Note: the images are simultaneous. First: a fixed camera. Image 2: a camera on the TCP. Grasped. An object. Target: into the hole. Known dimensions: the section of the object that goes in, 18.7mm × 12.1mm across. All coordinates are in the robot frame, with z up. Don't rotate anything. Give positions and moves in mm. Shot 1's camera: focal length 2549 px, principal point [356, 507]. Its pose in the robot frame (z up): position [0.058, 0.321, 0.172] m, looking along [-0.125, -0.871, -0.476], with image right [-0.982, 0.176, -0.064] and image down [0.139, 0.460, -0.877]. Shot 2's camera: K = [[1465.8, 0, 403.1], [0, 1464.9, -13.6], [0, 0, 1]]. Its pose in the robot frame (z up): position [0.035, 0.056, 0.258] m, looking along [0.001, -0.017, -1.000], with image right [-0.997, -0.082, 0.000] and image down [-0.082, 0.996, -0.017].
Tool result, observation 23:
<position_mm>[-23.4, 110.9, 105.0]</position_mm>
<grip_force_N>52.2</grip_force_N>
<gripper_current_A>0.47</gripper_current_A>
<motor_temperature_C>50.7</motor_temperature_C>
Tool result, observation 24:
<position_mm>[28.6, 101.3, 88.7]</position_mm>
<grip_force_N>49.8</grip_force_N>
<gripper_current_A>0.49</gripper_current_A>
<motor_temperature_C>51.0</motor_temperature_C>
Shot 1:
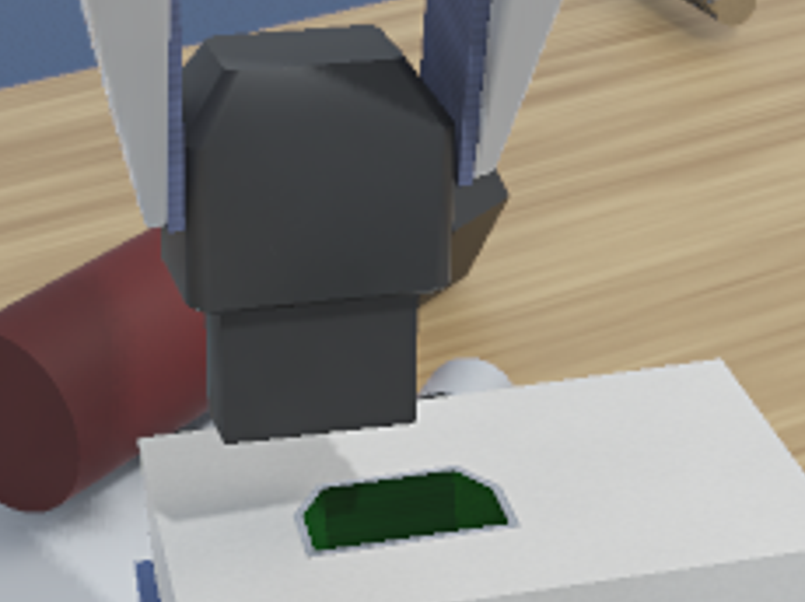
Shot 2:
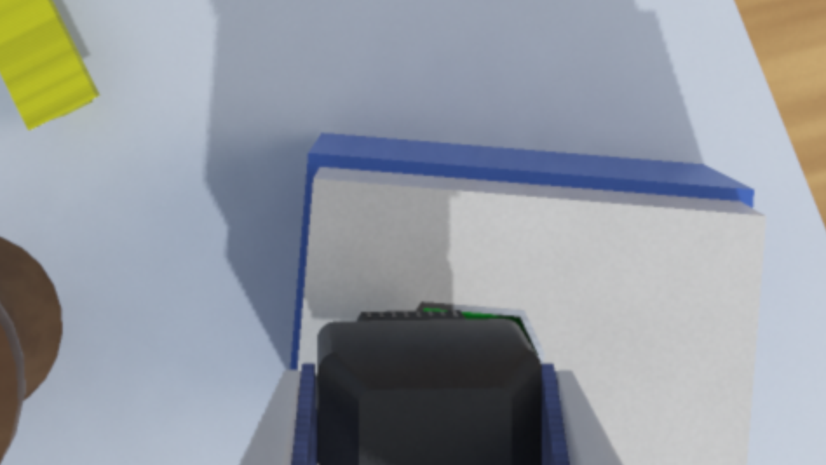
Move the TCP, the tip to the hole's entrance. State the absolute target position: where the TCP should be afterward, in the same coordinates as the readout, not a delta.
[20.3, 103.3, 77.5]
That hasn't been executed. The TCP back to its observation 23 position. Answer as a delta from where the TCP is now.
[-52.0, 9.6, 16.3]
